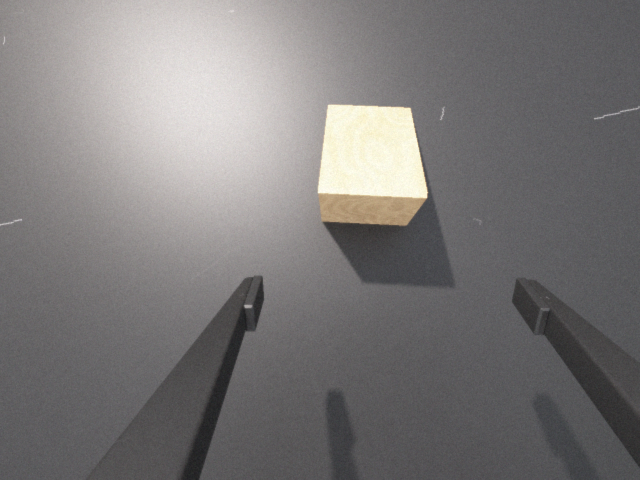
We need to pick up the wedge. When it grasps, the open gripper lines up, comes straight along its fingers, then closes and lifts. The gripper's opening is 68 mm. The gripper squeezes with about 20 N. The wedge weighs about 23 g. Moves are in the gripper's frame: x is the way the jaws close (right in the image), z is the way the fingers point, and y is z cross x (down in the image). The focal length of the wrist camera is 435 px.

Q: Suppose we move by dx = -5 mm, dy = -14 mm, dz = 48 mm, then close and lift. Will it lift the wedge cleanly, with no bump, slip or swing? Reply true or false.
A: true
